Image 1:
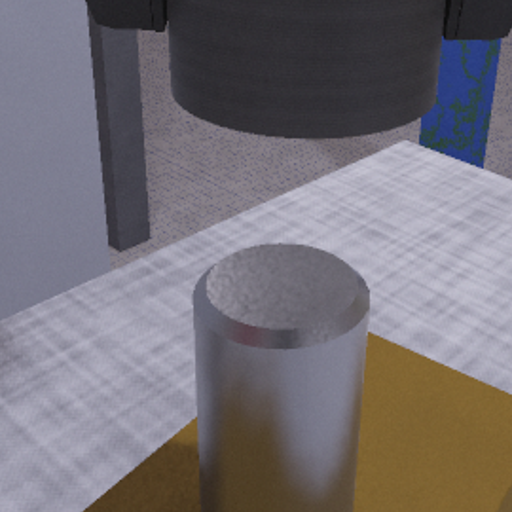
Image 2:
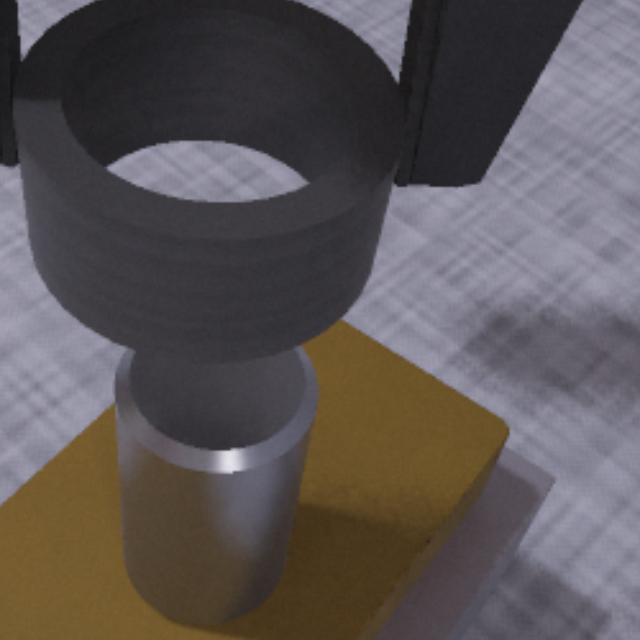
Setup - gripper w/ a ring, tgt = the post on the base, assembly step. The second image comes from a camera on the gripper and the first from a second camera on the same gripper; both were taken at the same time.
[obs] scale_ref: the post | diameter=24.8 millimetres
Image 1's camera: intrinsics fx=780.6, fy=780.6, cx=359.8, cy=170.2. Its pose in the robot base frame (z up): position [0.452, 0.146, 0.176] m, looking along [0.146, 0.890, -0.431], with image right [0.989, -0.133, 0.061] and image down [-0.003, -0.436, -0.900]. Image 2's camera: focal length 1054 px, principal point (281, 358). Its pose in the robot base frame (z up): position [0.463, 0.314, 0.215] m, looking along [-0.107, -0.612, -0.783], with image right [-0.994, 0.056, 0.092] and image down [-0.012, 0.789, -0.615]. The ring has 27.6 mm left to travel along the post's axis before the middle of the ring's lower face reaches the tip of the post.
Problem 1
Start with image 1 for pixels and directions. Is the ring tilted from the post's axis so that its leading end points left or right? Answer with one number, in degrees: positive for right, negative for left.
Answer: 1

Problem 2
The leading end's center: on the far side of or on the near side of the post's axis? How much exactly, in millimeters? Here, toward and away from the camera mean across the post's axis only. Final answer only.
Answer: Far side, 2.9 mm

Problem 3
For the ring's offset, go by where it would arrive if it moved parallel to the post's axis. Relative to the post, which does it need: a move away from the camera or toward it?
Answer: toward
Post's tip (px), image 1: (282, 282)
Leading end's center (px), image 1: (305, 89)
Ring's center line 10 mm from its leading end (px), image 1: (307, 11)
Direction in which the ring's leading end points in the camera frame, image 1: [-0.05, 0.90, 0.42]
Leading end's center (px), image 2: (205, 228)
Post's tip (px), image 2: (217, 376)
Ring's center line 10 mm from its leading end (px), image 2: (209, 150)
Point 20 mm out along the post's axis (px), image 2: (226, 261)
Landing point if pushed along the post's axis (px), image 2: (196, 394)
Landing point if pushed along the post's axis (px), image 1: (299, 271)

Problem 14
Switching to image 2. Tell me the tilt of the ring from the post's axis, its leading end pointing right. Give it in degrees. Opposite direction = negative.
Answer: -1
